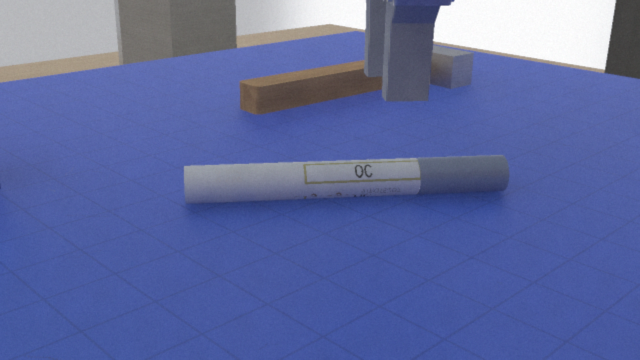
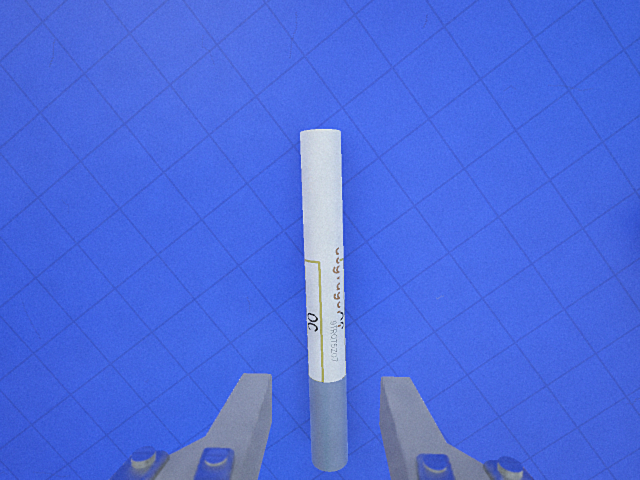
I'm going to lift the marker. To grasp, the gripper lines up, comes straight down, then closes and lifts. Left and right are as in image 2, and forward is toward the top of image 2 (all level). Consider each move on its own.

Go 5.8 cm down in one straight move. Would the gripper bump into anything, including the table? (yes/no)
yes

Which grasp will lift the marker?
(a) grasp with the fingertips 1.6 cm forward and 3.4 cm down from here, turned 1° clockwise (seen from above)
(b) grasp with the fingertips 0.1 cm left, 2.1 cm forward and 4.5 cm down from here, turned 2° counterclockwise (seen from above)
(b)

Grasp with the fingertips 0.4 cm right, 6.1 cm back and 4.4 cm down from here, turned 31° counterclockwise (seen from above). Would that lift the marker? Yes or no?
No

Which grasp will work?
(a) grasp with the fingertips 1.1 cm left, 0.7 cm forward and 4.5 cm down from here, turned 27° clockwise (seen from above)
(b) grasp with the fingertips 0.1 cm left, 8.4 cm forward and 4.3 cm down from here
(b)

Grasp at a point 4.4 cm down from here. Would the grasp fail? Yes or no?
No

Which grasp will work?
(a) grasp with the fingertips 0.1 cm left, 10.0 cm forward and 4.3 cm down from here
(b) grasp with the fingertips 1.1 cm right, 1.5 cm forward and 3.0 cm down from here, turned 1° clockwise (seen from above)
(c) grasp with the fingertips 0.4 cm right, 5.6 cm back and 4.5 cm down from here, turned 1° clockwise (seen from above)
(c)
